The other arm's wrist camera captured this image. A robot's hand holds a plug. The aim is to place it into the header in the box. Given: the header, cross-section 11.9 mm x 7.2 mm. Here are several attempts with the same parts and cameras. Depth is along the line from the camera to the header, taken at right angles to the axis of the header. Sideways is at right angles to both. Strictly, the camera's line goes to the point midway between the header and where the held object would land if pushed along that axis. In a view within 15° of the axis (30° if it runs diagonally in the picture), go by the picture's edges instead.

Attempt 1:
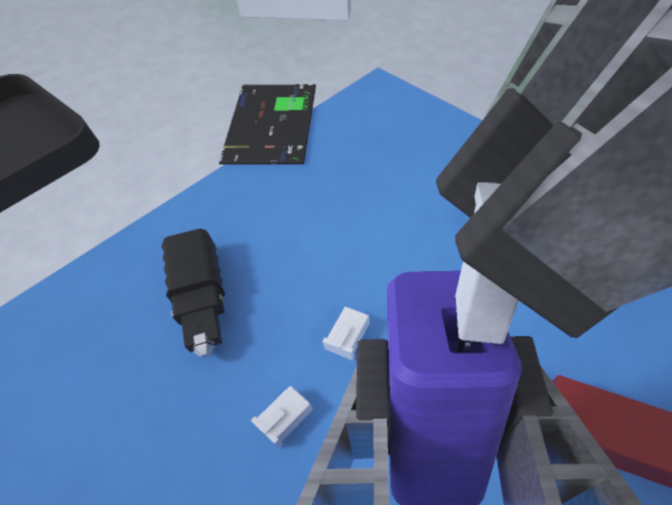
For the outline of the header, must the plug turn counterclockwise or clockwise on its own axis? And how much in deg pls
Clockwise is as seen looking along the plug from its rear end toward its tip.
counterclockwise, 6°
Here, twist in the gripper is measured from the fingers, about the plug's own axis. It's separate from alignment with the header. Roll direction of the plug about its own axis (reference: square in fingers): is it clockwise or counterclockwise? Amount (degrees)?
clockwise, 5°
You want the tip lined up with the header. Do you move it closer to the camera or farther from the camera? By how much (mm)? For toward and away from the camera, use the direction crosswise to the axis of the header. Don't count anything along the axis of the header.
farther, 0.4 mm
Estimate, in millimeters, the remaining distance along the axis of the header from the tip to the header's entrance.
2.7 mm

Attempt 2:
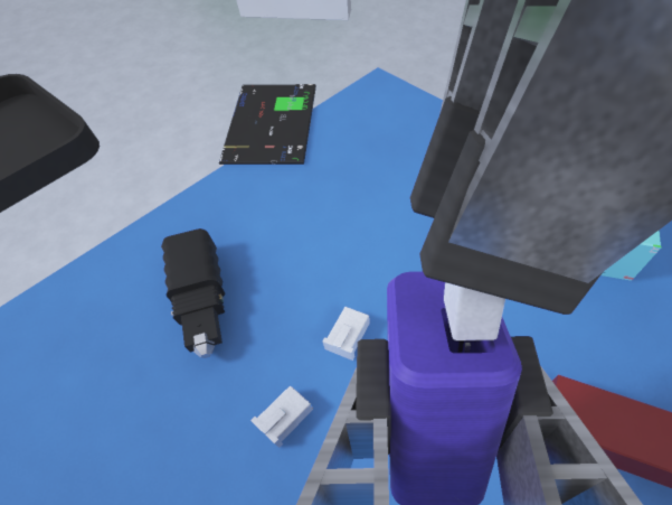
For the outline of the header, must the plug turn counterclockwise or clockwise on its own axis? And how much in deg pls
0°
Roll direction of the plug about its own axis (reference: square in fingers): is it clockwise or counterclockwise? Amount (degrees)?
0°
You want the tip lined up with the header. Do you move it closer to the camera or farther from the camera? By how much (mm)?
0.0 mm
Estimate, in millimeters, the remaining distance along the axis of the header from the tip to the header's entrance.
2.1 mm

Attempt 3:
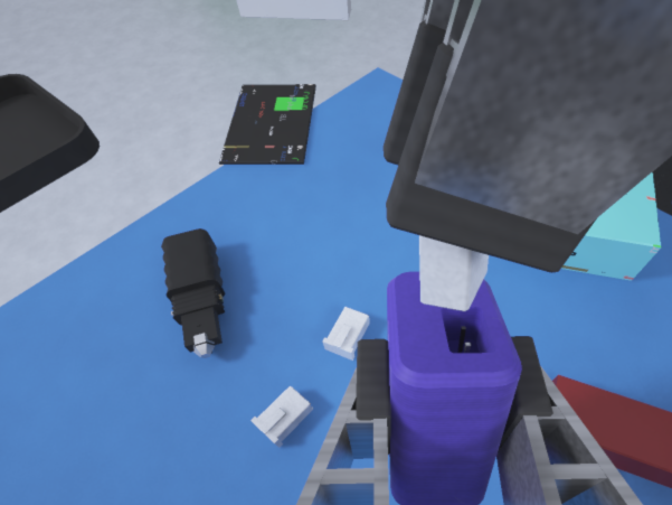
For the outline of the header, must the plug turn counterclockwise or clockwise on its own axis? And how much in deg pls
counterclockwise, 25°
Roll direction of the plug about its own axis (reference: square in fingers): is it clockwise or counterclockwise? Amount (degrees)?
clockwise, 25°
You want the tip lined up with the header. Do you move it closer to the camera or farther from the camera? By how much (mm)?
farther, 3.3 mm
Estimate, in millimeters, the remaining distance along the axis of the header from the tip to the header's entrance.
9.8 mm

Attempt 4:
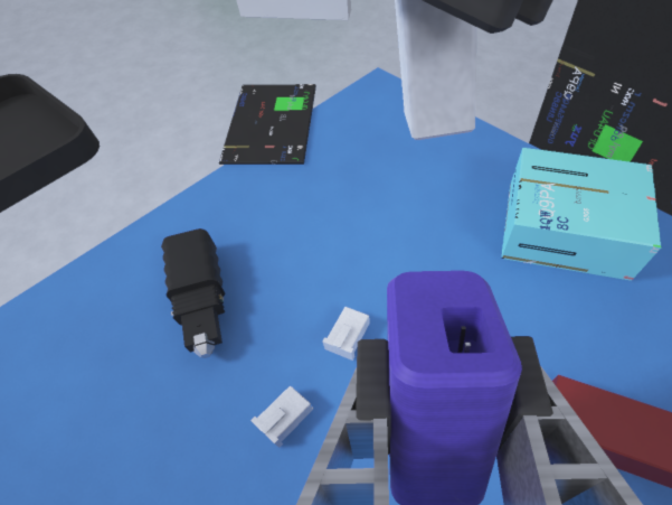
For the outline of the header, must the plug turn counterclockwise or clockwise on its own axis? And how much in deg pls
clockwise, 1°
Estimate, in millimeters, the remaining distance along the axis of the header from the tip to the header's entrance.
30.5 mm

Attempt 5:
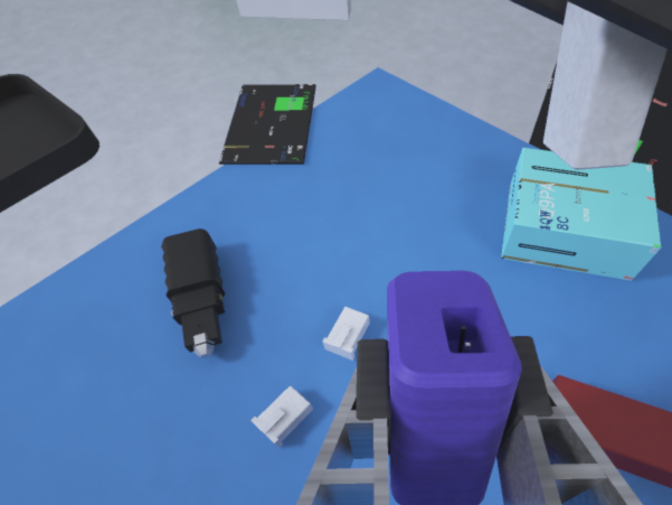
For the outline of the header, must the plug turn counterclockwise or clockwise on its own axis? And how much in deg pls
0°
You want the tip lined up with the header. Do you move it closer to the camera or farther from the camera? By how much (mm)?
closer, 5.6 mm
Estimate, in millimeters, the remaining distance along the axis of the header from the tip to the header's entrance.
26.4 mm

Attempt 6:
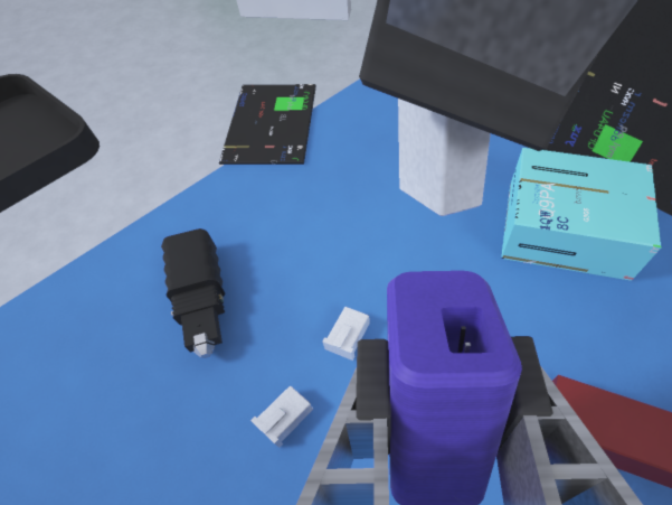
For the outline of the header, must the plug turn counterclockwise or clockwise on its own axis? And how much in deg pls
clockwise, 26°
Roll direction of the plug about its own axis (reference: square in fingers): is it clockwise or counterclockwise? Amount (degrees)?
counterclockwise, 28°
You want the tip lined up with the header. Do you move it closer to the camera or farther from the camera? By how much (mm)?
closer, 2.7 mm
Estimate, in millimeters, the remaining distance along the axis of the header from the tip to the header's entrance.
20.4 mm

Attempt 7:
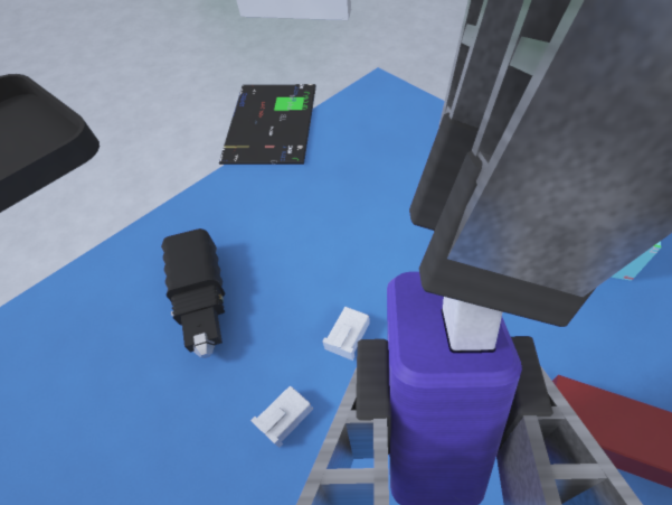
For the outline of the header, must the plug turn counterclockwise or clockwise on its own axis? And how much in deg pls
0°
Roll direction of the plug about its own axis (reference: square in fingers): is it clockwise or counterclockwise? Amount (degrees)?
0°
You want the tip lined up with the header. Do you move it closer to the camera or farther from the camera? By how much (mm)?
0.0 mm
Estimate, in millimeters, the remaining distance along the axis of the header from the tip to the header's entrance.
0.1 mm

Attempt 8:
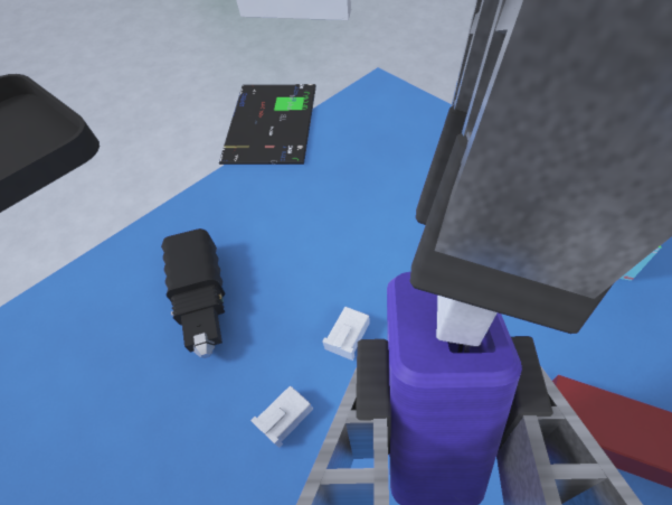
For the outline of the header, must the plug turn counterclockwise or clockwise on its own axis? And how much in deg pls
counterclockwise, 6°
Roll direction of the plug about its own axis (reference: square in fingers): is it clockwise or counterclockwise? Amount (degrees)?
counterclockwise, 2°
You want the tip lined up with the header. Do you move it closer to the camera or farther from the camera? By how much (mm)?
farther, 0.4 mm
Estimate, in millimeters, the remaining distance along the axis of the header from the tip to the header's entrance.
2.7 mm
